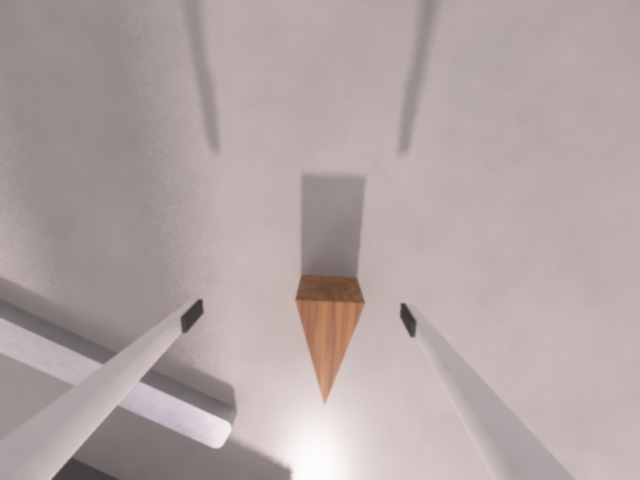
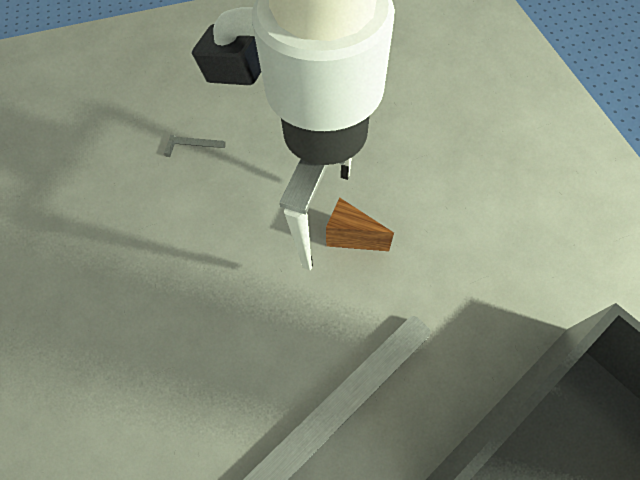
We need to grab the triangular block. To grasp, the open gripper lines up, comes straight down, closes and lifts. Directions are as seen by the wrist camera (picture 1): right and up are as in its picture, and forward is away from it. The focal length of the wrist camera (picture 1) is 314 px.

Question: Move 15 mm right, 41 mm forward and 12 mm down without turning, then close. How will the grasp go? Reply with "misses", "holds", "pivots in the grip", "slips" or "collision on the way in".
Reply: holds

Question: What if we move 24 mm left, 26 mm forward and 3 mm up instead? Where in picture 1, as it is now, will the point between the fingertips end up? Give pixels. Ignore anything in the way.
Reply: (260, 293)

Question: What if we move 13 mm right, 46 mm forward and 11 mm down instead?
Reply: (326, 309)

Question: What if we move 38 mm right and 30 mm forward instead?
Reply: (369, 296)

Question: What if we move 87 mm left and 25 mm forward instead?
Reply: (147, 298)
